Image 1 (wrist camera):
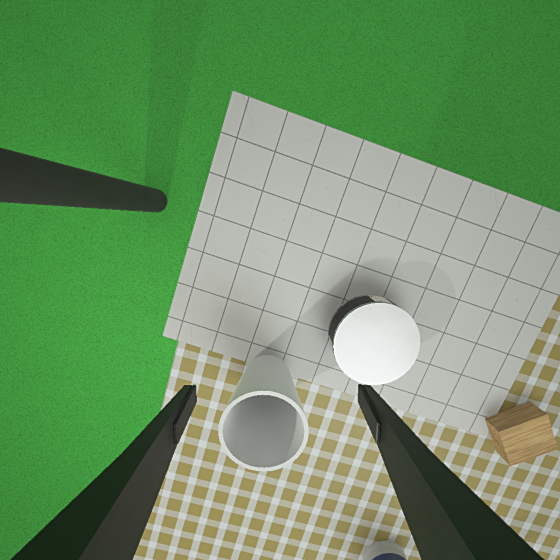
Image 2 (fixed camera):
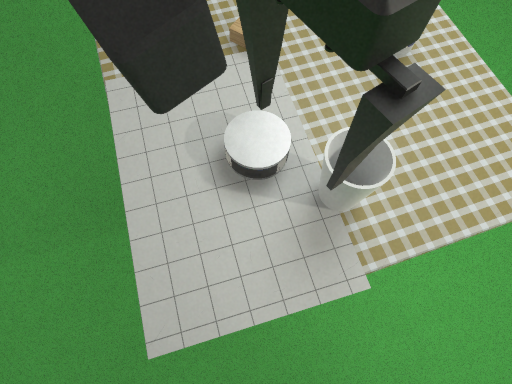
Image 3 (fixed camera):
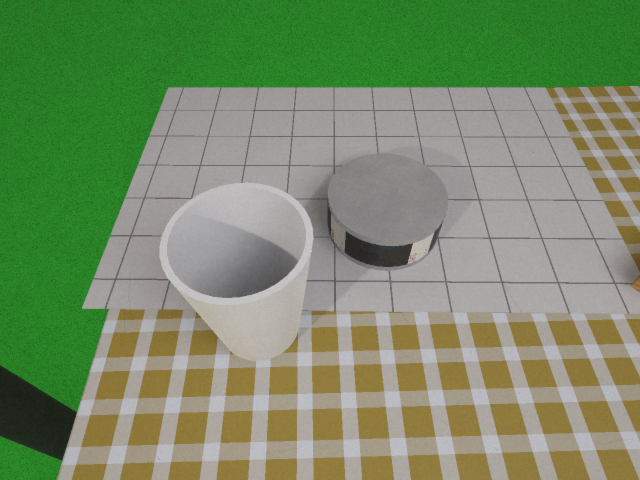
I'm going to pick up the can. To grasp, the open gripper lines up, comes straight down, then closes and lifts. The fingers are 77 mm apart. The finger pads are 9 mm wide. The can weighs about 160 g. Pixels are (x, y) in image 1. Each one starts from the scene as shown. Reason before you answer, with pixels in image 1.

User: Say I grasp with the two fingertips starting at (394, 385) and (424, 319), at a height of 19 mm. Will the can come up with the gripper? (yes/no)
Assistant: Way in: clear.
The fingers overlap it by 16 mm from their tips.
They meet a corner or a slope.
That's too steep for friction to hold.
Answer: no

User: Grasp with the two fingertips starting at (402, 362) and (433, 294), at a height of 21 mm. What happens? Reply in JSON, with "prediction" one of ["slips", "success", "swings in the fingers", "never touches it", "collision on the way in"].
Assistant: Way in: a finger hits the can at (403, 368).
Answer: {"prediction": "collision on the way in"}
